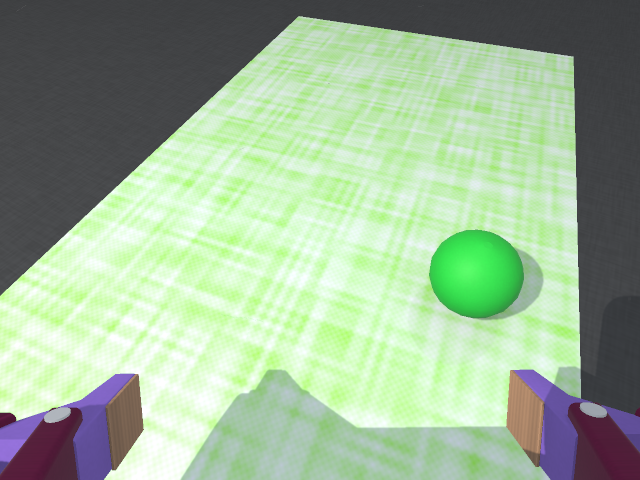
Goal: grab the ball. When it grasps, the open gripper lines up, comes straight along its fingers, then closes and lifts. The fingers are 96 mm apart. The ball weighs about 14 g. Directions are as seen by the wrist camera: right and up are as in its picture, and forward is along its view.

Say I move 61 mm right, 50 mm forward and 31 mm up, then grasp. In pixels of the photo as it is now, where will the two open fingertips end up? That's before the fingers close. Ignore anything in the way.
(357, 268) and (605, 266)

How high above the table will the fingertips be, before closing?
24 mm

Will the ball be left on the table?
No.

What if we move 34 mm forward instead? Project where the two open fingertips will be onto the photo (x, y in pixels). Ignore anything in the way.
(185, 362) and (461, 359)

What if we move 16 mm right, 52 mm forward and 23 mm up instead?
(242, 289) and (486, 287)
